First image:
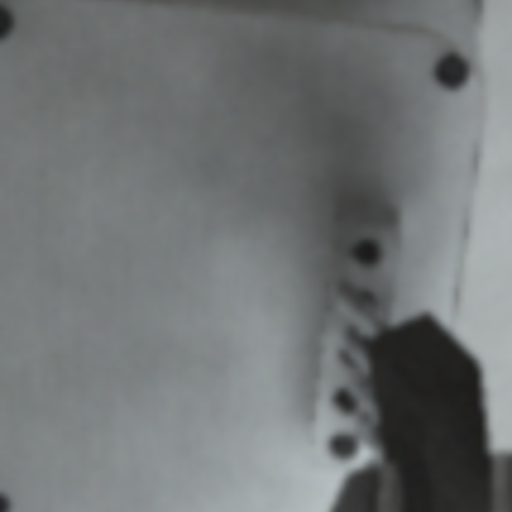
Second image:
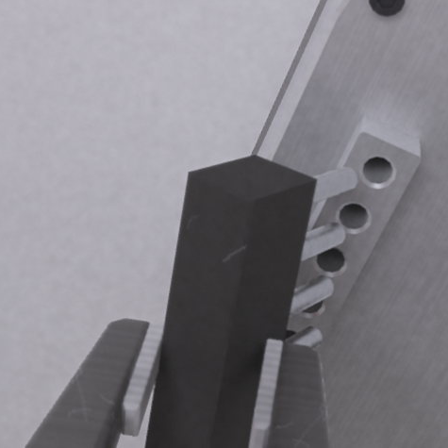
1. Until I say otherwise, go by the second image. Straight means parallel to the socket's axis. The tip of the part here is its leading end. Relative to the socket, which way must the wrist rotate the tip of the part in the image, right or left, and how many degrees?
Left, 29 degrees
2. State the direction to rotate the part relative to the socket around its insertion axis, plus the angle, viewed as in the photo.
clockwise, 15°
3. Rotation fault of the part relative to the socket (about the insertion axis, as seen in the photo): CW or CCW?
CCW
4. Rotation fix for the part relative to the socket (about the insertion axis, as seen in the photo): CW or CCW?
CW
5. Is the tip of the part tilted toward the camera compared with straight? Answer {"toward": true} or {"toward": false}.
{"toward": false}
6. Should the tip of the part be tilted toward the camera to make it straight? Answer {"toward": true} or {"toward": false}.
{"toward": true}
